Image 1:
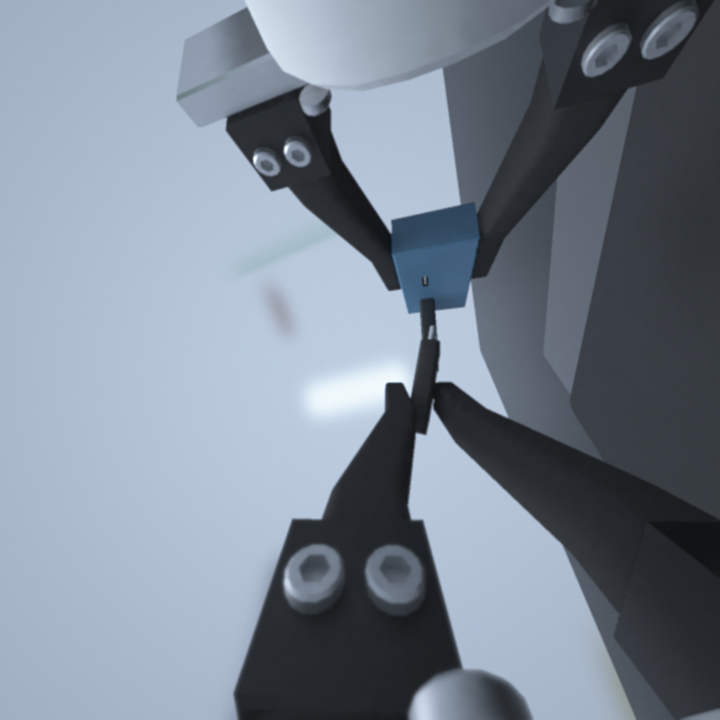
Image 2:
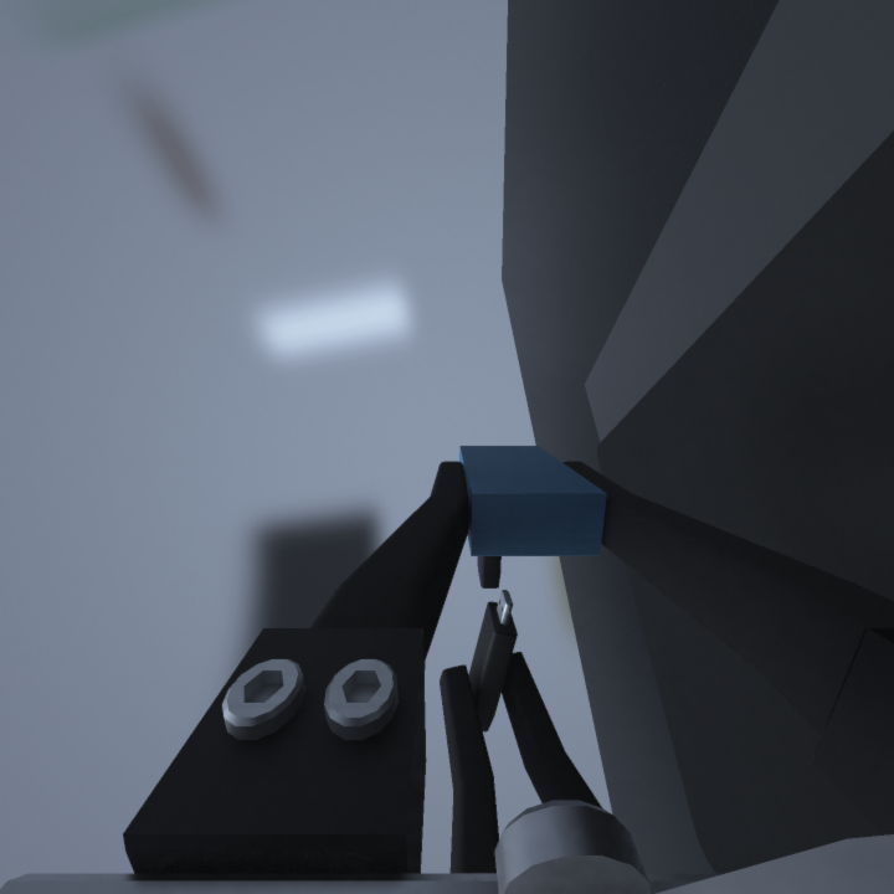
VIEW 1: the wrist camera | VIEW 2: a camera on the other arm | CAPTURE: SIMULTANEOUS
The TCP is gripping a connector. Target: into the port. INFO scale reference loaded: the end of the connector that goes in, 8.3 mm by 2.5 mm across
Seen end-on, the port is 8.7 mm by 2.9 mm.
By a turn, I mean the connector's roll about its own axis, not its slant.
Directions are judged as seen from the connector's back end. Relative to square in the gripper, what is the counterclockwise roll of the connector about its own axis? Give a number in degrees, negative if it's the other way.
15
